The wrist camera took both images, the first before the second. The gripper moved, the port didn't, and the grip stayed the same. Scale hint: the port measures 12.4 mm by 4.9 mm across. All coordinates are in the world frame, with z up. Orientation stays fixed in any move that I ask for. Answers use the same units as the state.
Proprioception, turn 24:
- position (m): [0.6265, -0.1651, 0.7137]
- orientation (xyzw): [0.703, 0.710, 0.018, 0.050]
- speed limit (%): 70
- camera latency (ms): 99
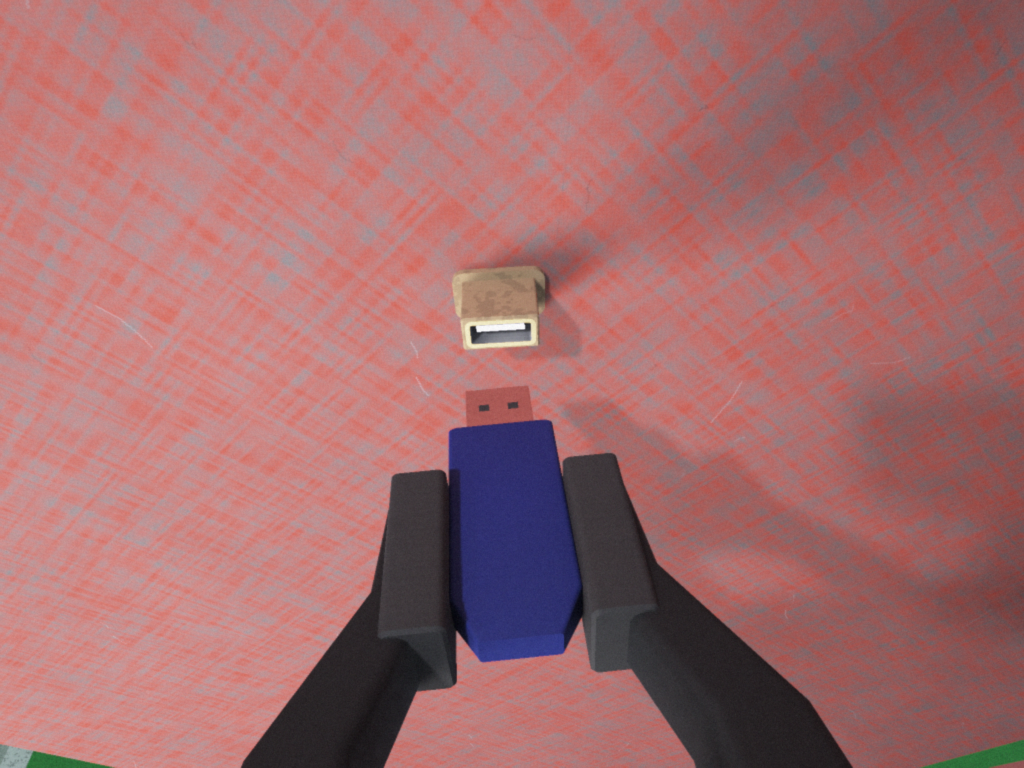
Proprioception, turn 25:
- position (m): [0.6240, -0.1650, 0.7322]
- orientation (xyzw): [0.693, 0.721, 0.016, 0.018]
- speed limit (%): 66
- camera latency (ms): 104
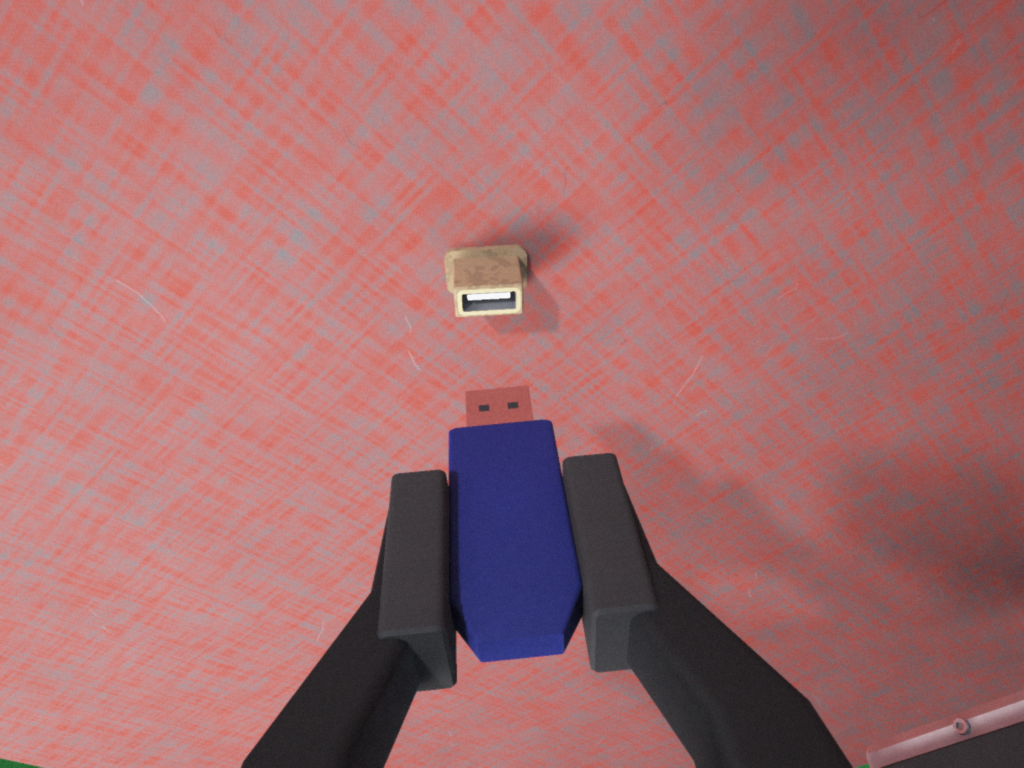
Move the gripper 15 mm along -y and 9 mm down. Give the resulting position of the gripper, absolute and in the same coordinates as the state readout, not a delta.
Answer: [0.6240, -0.1800, 0.7232]
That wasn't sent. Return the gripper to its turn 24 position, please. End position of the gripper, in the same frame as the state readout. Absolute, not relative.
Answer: [0.6265, -0.1651, 0.7137]
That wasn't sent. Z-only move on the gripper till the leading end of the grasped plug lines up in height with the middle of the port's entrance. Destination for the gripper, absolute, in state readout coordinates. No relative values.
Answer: [0.6240, -0.1650, 0.6996]
